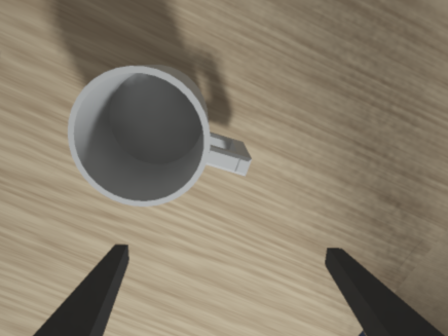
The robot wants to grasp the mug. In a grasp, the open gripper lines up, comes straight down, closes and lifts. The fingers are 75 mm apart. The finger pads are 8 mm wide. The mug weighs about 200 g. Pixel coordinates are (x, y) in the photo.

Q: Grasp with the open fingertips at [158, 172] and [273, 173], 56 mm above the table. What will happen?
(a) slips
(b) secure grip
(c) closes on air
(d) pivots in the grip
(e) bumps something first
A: b
